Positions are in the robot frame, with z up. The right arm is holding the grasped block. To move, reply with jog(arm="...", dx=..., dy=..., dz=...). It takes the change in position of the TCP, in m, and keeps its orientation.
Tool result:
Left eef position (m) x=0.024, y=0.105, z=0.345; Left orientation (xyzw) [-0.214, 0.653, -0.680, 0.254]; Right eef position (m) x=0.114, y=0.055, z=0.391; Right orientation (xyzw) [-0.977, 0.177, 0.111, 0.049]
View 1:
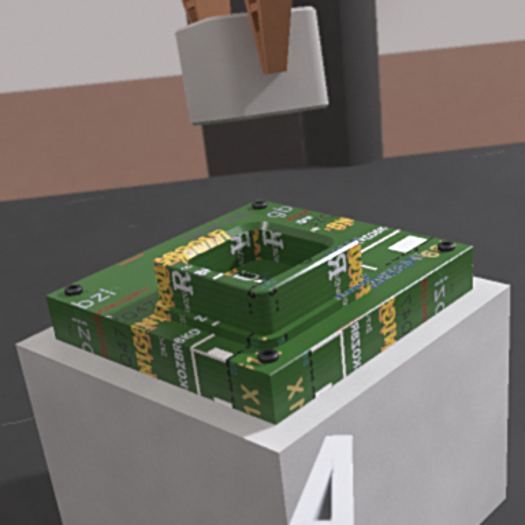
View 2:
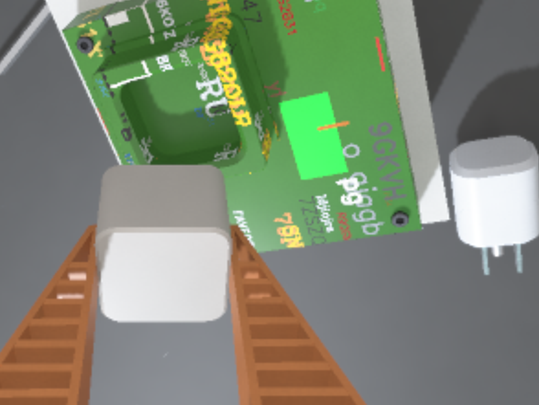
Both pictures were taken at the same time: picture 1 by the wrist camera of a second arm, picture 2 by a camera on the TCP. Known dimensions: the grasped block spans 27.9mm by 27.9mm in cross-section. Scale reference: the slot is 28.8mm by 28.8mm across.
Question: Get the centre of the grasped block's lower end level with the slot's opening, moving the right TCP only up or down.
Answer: jog(arm="right", dx=0.000, dy=0.000, dz=-0.032)
